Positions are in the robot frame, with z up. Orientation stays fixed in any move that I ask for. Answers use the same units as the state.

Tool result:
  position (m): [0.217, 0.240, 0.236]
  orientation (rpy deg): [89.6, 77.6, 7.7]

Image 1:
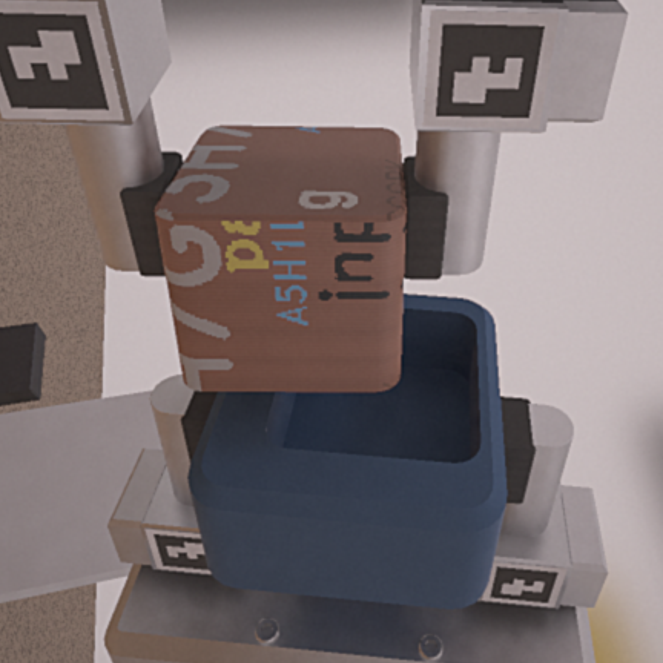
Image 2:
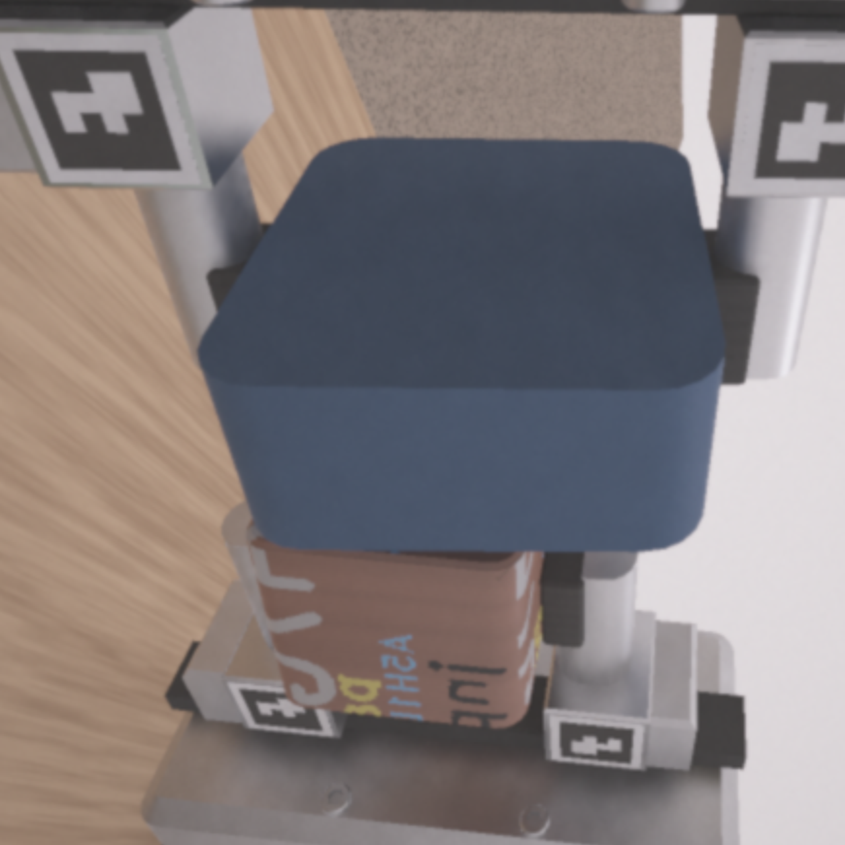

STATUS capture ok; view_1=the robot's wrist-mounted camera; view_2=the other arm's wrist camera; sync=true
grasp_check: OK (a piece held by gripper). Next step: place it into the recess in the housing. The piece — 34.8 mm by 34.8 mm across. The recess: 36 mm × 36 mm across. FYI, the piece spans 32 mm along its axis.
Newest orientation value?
[89.6, 77.6, 7.7]
